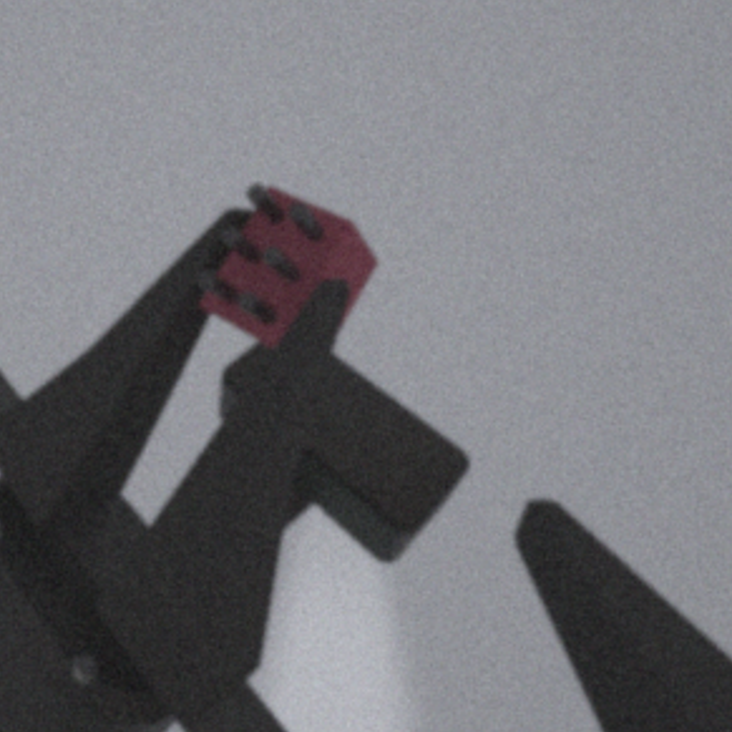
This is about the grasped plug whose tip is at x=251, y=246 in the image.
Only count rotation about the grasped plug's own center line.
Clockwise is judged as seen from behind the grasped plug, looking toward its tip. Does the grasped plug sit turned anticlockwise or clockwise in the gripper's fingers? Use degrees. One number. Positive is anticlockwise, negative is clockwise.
-11

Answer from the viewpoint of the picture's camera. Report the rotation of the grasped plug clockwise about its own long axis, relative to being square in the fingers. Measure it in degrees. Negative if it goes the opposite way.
-11
